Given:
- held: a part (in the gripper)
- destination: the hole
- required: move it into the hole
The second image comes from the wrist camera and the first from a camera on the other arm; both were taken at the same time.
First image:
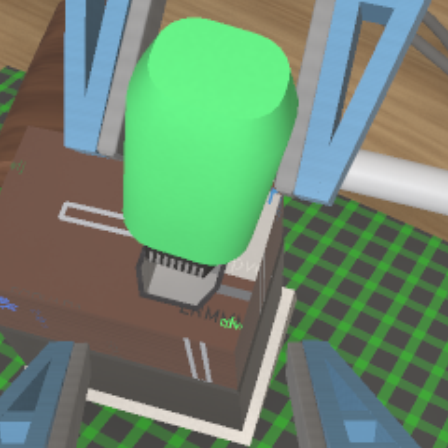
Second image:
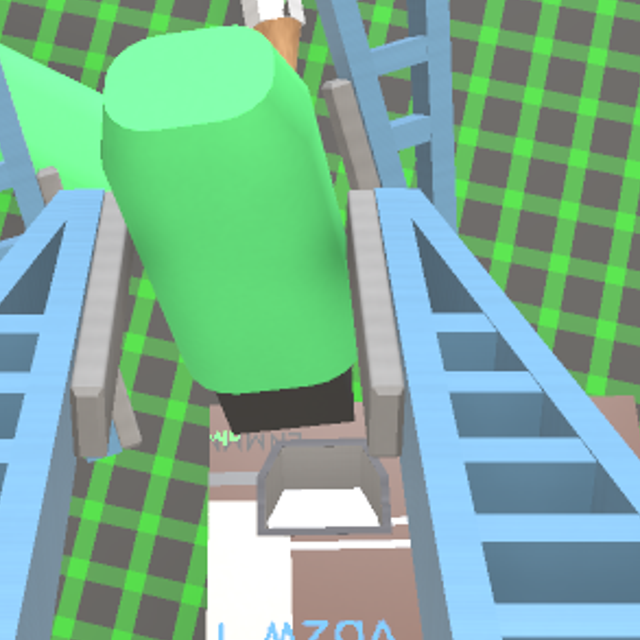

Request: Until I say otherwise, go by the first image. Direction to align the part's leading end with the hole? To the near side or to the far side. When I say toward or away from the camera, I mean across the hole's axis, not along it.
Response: Far side
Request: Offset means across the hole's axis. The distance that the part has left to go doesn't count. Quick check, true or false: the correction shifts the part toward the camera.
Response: False
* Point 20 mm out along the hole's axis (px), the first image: [167, 215]
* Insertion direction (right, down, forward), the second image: [0.05, 0.61, 0.79]
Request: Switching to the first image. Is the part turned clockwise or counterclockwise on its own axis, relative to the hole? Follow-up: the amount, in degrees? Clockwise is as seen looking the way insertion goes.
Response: 0 degrees
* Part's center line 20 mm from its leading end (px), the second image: [253, 269]
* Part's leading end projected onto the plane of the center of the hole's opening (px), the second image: [296, 473]
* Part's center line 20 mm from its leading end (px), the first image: [196, 179]
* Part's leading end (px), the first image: [184, 240]
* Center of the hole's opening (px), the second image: [322, 486]
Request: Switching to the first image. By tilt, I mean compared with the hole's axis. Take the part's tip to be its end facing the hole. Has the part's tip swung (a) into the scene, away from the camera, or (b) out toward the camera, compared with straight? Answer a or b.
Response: a
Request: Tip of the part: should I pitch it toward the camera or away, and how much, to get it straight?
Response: Toward, 5°
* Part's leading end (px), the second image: [293, 388]
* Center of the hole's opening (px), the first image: [179, 271]
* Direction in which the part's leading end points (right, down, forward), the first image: [-0.08, 0.24, 0.97]
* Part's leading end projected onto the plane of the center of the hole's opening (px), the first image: [192, 285]
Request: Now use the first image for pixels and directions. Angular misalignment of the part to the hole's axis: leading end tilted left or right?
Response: Left
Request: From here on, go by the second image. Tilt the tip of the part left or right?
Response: Left
